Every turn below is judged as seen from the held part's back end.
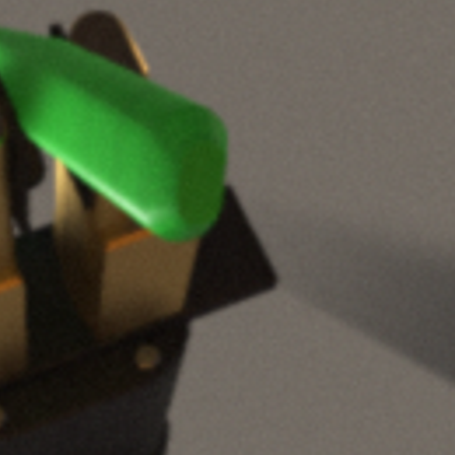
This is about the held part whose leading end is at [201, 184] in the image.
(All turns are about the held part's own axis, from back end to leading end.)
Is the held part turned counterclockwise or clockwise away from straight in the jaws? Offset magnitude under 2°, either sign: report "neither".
counterclockwise
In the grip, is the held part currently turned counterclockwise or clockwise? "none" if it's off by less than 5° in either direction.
counterclockwise
